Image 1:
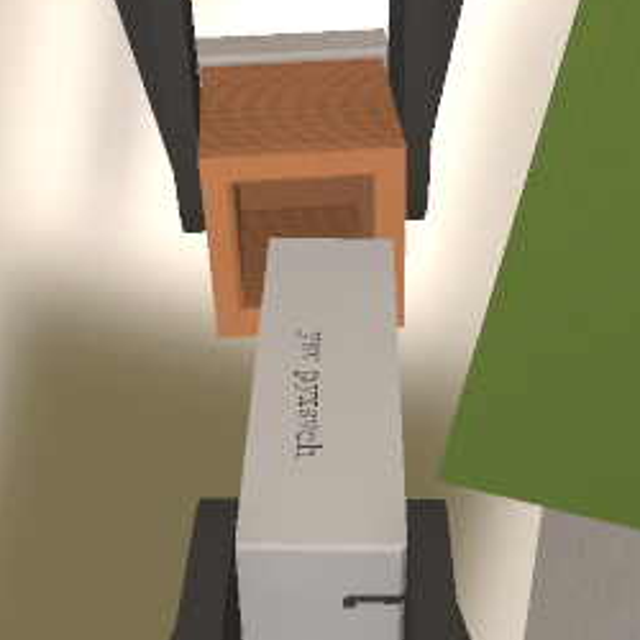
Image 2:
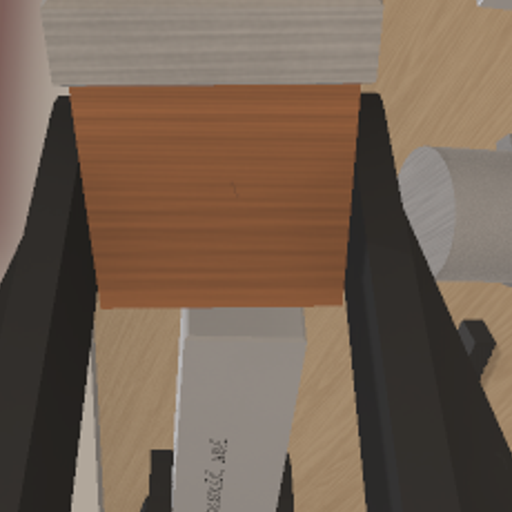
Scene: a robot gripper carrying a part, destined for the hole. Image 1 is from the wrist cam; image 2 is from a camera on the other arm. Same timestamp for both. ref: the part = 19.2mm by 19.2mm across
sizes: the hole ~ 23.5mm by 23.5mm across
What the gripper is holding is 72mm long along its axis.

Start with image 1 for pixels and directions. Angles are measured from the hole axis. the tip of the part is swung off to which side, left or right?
right
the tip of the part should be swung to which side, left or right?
left
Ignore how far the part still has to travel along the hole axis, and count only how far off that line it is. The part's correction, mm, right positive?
-3 mm
